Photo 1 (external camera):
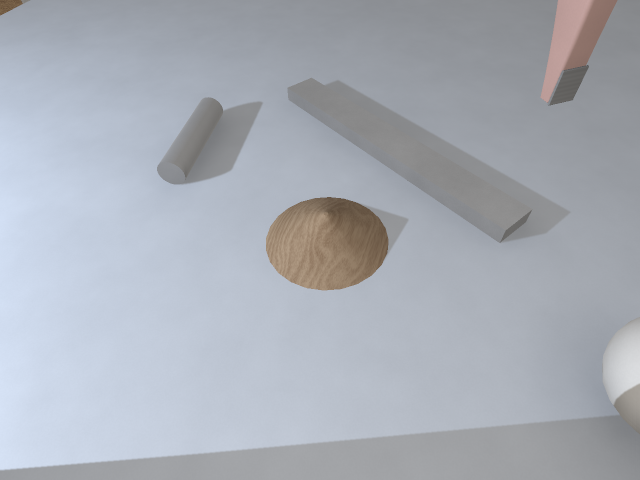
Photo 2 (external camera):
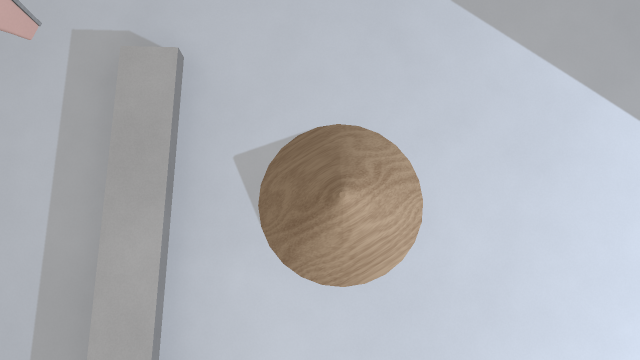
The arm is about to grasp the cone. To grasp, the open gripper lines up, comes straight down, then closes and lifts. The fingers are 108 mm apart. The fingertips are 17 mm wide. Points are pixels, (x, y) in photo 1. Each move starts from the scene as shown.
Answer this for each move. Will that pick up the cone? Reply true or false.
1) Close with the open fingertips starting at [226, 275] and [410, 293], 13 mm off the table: false
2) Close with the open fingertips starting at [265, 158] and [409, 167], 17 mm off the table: false
